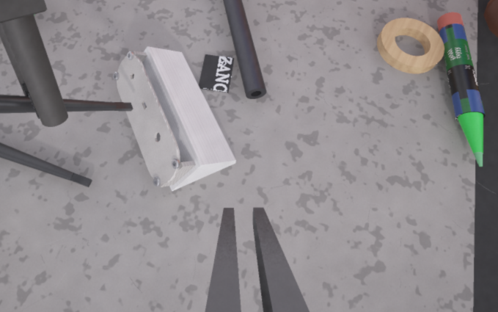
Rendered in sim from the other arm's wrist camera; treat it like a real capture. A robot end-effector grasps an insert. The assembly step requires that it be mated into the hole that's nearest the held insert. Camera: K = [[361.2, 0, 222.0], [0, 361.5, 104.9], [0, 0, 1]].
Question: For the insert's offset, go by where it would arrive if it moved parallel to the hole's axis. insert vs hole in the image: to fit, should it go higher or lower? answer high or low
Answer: high
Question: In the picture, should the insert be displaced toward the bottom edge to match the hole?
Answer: No
